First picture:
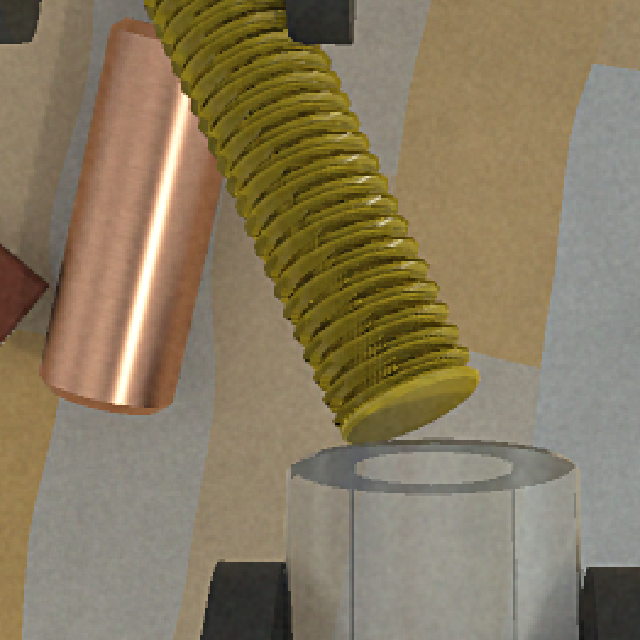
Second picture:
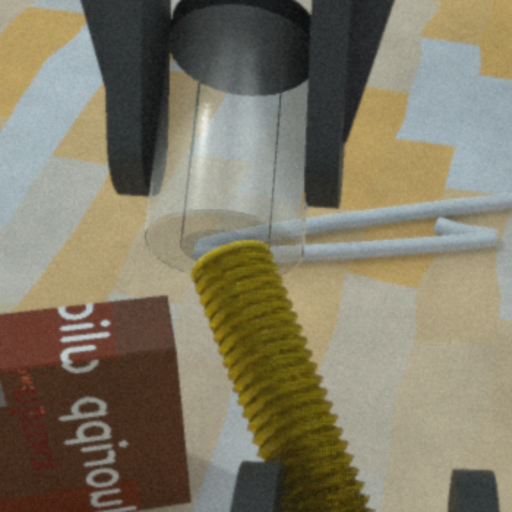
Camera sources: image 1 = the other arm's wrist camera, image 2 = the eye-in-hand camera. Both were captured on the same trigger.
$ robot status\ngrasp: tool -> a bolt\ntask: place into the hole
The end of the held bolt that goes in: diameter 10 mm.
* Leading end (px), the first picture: (412, 411)
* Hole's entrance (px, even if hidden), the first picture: (432, 468)
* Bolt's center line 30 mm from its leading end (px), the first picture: (230, 20)
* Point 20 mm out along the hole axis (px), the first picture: (431, 177)
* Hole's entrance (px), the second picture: (224, 250)
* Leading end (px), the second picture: (229, 260)
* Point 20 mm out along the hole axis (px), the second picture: (209, 409)
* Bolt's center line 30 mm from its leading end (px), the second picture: (322, 500)
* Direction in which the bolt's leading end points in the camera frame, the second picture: [-0.37, -0.89, 0.26]
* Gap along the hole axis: 3.0 mm
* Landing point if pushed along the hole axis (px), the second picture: (231, 237)
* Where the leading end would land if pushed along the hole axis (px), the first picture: (413, 457)
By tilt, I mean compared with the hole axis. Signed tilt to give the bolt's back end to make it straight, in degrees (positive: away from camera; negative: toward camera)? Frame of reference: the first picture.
-3°
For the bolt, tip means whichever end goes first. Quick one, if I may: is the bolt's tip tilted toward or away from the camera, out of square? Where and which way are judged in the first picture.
Toward
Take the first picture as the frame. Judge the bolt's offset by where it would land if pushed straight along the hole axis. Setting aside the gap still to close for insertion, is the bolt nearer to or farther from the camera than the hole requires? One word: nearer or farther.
nearer
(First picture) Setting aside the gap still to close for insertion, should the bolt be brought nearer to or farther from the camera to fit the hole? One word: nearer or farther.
farther
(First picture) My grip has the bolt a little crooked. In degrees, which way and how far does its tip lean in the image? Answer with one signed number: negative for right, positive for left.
-24°
